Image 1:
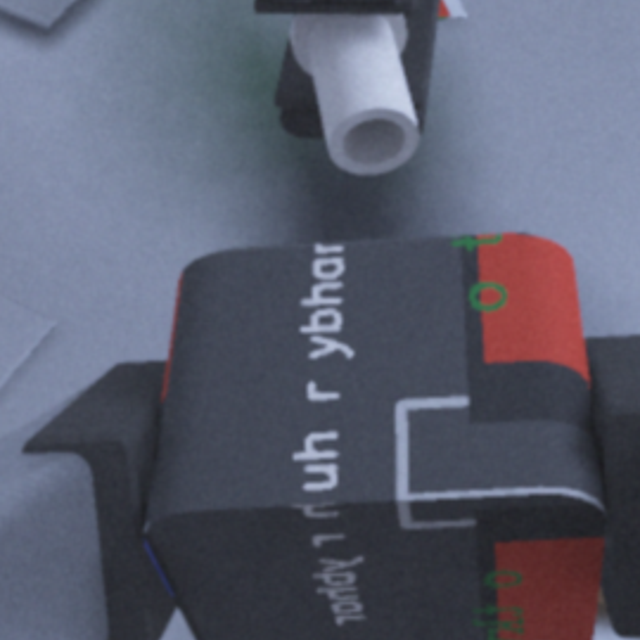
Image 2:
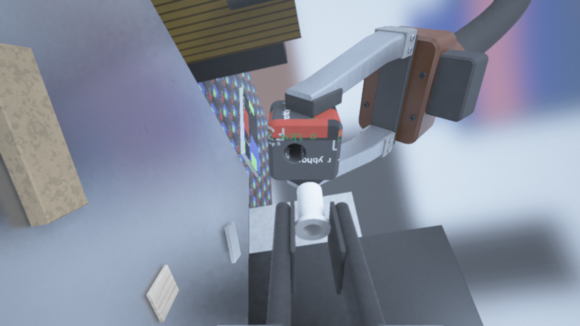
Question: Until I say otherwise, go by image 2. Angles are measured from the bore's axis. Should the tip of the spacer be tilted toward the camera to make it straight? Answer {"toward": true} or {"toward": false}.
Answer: {"toward": false}

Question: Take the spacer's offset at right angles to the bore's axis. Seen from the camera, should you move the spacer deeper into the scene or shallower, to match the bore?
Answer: Shallower

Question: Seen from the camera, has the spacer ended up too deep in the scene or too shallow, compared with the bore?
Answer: Too deep

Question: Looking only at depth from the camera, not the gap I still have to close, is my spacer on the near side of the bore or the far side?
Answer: It's on the far side.

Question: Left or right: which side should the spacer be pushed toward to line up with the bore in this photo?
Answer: left

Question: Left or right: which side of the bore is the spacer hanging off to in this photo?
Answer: right

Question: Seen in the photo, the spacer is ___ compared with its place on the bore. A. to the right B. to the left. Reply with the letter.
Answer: A
